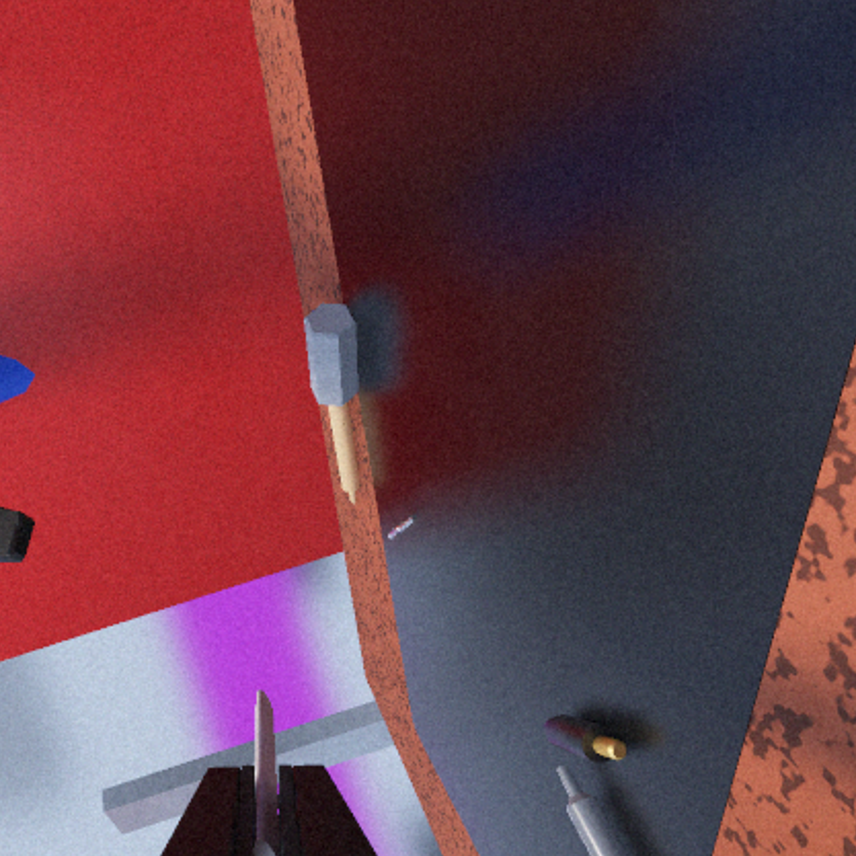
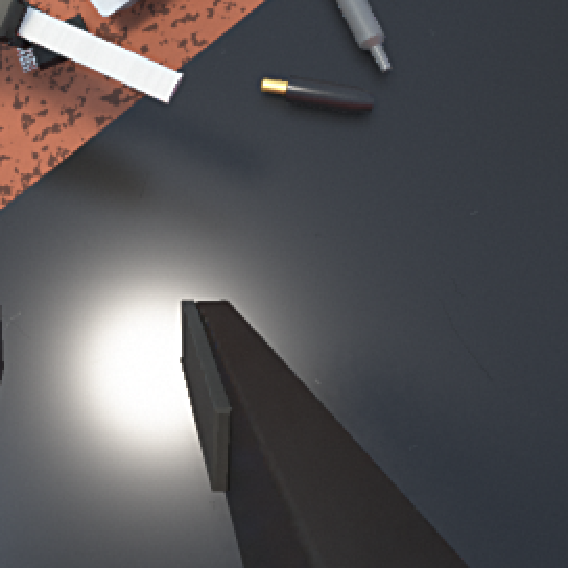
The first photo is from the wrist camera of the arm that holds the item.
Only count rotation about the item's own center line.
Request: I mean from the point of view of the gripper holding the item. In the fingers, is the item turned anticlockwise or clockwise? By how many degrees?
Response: 17 deg anticlockwise
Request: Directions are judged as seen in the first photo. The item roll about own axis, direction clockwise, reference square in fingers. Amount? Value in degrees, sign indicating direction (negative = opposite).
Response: -17
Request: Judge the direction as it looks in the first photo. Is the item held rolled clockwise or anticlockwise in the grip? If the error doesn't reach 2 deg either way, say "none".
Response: anticlockwise
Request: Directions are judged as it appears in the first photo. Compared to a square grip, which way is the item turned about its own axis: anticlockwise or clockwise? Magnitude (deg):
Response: 17 deg anticlockwise
